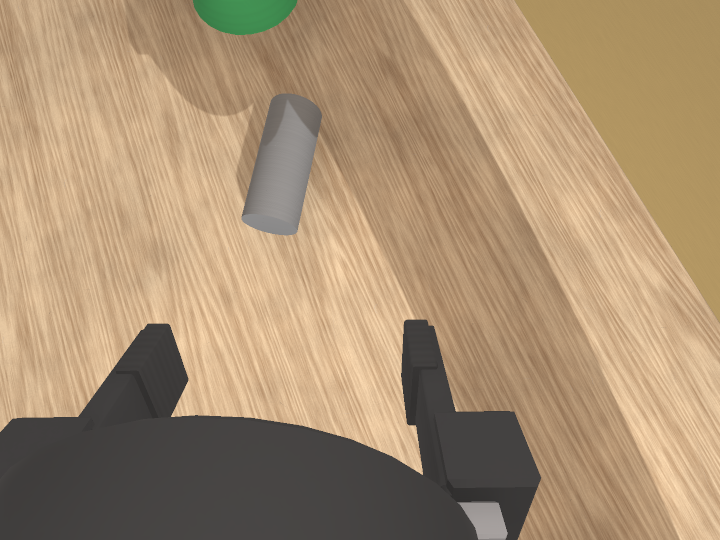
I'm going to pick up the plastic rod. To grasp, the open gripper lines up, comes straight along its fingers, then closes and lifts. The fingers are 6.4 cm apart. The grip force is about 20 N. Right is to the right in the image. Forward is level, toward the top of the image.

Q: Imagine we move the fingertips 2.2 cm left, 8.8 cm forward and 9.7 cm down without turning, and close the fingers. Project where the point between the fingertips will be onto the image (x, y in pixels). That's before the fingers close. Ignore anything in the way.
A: [290, 203]

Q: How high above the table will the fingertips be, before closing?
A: 2.3 cm

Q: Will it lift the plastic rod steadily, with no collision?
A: Yes.

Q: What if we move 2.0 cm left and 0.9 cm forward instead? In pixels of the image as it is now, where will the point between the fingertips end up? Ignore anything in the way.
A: [223, 318]

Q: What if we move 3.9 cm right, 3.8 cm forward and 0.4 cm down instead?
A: [419, 231]

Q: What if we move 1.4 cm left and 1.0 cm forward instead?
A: [245, 317]

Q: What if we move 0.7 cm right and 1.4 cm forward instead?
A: [317, 302]
